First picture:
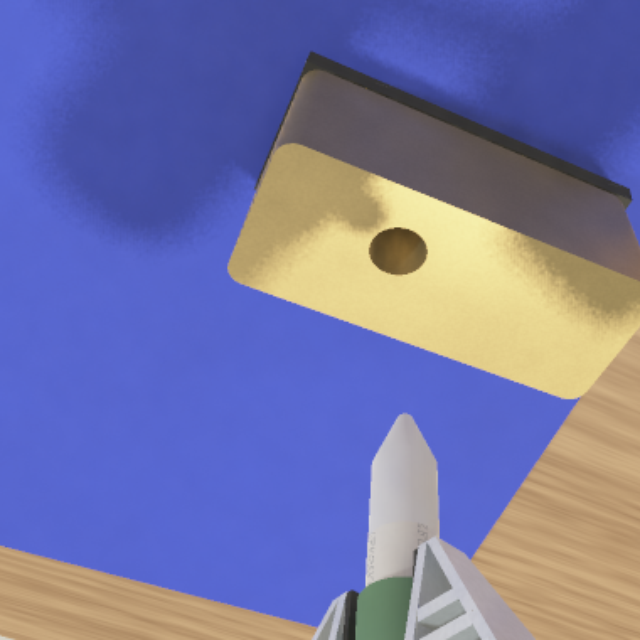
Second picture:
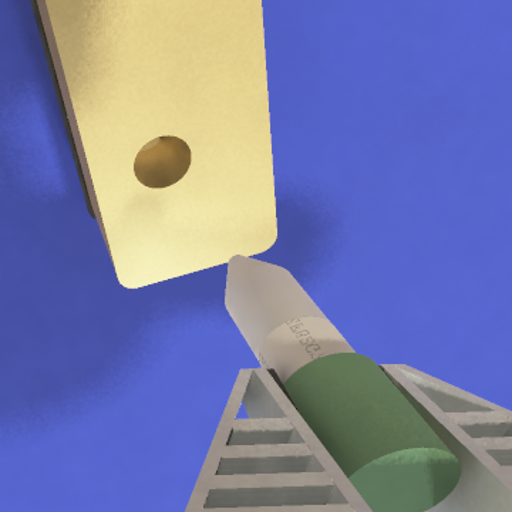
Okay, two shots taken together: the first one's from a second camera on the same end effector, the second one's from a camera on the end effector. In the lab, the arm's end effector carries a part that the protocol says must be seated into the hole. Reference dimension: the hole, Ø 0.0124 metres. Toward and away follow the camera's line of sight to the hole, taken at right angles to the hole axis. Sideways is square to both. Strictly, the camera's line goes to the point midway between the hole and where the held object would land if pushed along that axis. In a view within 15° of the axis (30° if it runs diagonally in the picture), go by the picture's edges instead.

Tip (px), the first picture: (404, 418)
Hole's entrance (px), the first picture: (398, 251)
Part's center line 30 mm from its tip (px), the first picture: (403, 603)
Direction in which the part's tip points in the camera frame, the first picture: [-0.01, -0.55, 0.84]
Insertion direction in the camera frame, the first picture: [0.01, -0.52, 0.86]
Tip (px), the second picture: (236, 261)
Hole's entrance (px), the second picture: (162, 162)
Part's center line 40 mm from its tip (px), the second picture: (375, 456)
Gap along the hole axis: 43.2 mm
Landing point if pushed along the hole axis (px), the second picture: (164, 147)
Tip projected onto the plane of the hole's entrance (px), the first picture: (411, 260)
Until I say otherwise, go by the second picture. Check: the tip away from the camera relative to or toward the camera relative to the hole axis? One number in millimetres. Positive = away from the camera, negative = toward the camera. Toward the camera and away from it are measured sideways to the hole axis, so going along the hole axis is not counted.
-2.9
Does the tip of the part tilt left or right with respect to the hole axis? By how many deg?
Left, 2°
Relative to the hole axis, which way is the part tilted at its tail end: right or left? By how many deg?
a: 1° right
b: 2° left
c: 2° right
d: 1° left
c
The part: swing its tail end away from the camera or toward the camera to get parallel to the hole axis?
Away
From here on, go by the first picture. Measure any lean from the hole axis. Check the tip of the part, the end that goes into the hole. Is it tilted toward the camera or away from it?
Toward the camera
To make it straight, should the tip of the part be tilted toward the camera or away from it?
The tip should be tilted 2° away from the camera.
